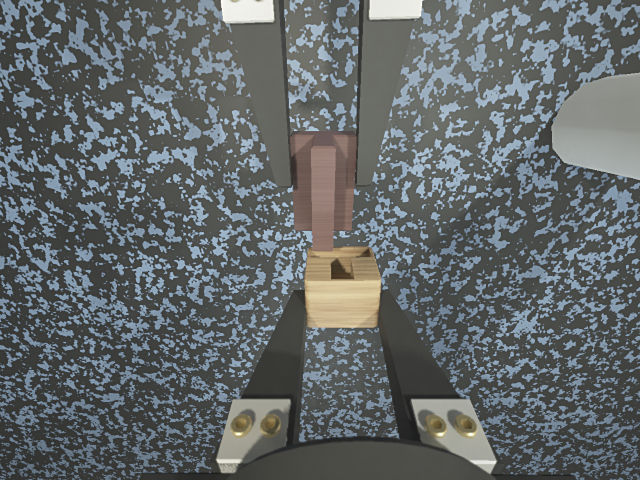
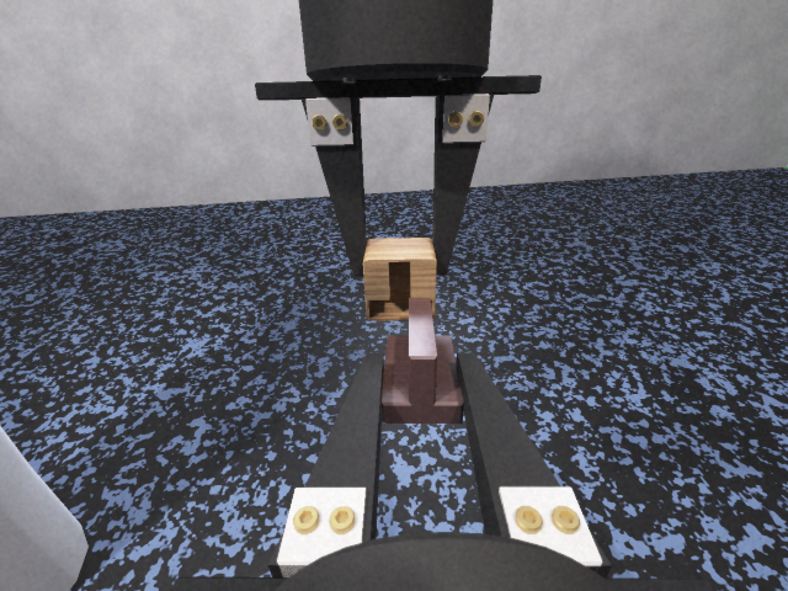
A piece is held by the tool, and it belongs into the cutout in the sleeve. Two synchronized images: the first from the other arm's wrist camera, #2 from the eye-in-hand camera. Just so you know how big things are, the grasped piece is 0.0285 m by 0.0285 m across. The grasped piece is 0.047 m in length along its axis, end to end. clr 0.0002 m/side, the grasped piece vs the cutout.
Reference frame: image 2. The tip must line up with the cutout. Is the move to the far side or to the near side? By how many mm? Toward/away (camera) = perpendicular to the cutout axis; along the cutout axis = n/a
14.8 mm to the near side
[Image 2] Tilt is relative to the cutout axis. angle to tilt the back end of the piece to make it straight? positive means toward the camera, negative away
-6°
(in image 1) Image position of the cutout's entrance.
[341, 262]
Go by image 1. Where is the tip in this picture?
[322, 236]
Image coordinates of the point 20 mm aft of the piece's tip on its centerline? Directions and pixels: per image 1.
[323, 198]
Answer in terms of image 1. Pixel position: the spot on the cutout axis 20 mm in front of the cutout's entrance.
[341, 221]
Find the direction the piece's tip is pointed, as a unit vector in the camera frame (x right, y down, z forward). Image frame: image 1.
[0.00, 0.86, 0.51]
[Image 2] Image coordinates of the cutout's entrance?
[400, 291]
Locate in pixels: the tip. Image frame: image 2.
[419, 325]
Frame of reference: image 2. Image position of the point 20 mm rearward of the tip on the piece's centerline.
[420, 349]
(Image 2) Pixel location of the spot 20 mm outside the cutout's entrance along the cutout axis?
[400, 315]
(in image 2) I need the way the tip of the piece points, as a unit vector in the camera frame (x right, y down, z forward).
[0.03, -0.41, 0.91]
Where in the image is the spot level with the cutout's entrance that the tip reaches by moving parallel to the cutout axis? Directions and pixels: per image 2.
[418, 318]
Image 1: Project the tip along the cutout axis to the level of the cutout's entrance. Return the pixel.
[323, 247]
